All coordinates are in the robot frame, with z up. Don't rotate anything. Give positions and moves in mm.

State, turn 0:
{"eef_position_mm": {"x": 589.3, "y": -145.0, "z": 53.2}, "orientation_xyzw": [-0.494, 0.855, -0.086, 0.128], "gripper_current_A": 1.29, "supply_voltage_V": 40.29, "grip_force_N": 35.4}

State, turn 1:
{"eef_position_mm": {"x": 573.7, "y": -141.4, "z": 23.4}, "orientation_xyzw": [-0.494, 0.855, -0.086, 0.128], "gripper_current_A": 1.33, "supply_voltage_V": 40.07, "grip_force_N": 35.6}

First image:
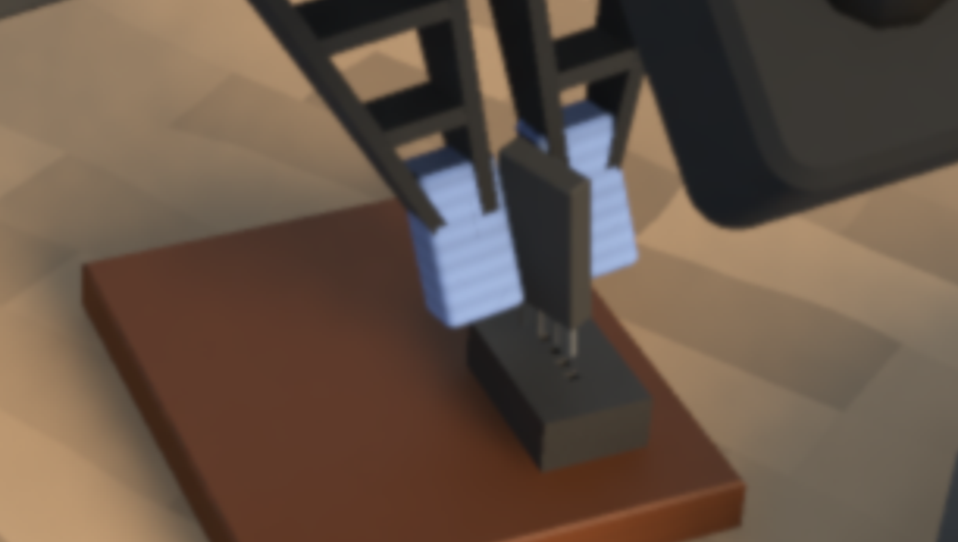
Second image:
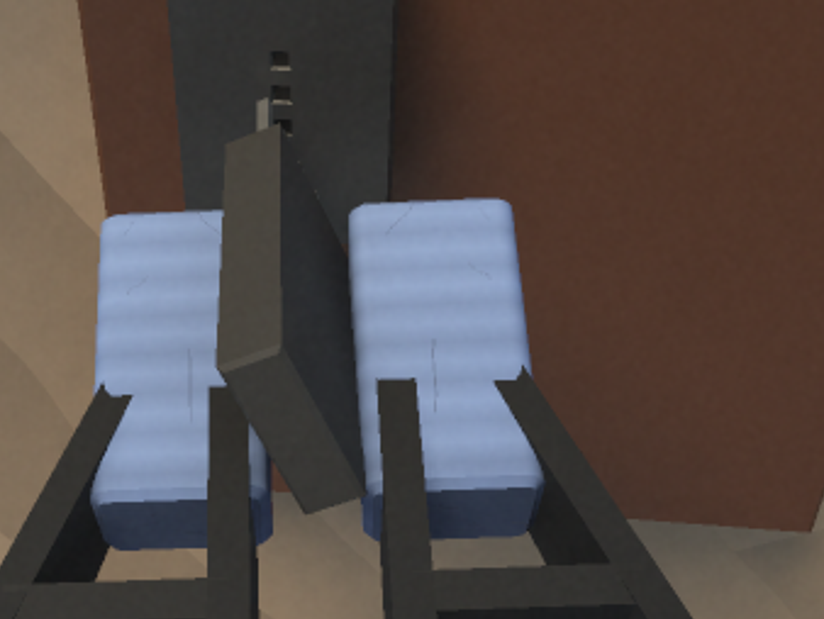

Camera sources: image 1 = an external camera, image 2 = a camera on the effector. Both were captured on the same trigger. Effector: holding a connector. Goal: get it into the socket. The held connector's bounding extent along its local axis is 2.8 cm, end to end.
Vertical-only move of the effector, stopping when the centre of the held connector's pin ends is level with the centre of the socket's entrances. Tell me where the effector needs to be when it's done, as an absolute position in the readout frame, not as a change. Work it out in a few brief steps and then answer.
Now at {"x": 573.7, "y": -141.4, "z": 23.4}
Move by {"x": 0.0, "y": 0.0, "z": -0.9}
x: 573.7 + 0.0 = 573.7
y: -141.4 + 0.0 = -141.4
z: 23.4 - 0.9 = 22.5
Answer: {"x": 573.7, "y": -141.4, "z": 22.5}
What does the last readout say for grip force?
35.6 N
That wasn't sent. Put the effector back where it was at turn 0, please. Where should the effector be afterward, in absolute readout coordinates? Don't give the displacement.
{"x": 589.3, "y": -145.0, "z": 53.2}
